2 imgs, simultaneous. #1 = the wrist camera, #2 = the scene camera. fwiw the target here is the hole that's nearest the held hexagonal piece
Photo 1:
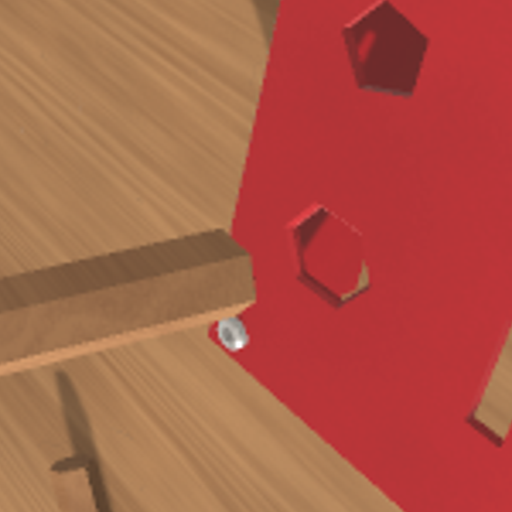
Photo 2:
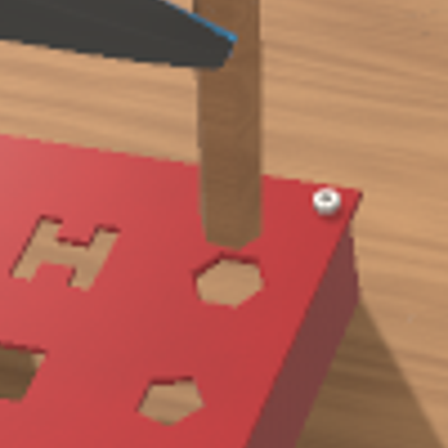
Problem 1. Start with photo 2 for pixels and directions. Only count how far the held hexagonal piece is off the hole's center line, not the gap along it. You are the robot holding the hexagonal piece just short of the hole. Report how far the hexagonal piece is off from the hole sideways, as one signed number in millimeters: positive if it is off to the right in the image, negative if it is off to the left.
+2.2 mm
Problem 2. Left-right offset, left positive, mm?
-2.2 mm
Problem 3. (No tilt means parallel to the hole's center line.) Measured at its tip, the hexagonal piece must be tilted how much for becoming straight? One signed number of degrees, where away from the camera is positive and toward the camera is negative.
-4°
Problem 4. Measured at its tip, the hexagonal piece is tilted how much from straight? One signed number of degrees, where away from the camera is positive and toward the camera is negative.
+4°
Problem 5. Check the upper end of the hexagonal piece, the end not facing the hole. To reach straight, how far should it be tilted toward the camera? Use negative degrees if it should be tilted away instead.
-4°
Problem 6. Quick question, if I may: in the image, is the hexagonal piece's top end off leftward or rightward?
It is off 6° rightward.
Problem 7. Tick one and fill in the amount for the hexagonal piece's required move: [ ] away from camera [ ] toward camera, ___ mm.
Away from camera, 1.6 mm
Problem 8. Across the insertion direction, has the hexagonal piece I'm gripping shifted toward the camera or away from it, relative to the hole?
It has shifted toward the camera.
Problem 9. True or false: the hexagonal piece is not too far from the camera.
True
